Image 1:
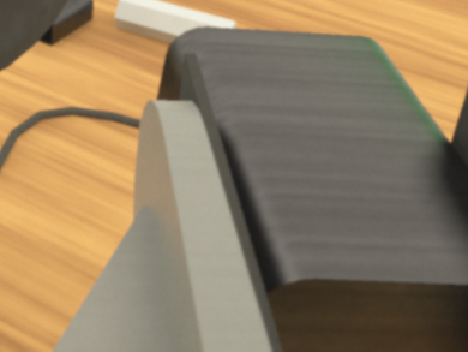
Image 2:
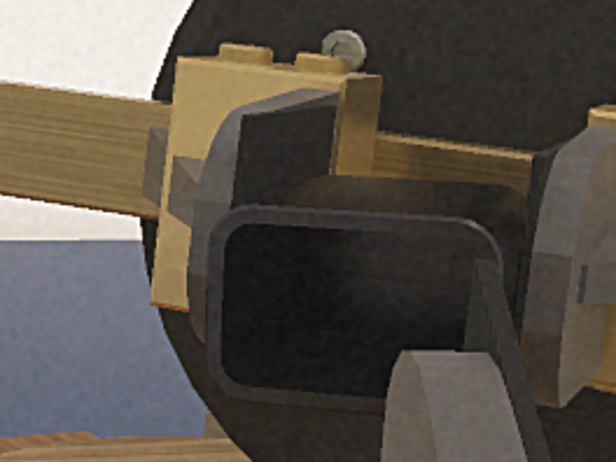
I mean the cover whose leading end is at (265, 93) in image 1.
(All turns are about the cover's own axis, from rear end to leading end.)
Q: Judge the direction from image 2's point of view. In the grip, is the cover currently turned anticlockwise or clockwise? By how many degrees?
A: 4.7° anticlockwise

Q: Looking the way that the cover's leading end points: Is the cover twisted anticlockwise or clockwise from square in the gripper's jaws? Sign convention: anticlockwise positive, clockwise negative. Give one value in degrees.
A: -4.7

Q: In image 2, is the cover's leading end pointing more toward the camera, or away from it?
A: Toward
